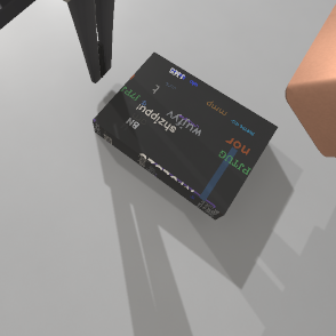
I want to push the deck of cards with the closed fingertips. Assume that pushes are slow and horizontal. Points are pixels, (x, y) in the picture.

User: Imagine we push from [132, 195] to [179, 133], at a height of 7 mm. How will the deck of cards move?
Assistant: It slides along with almost no turn.
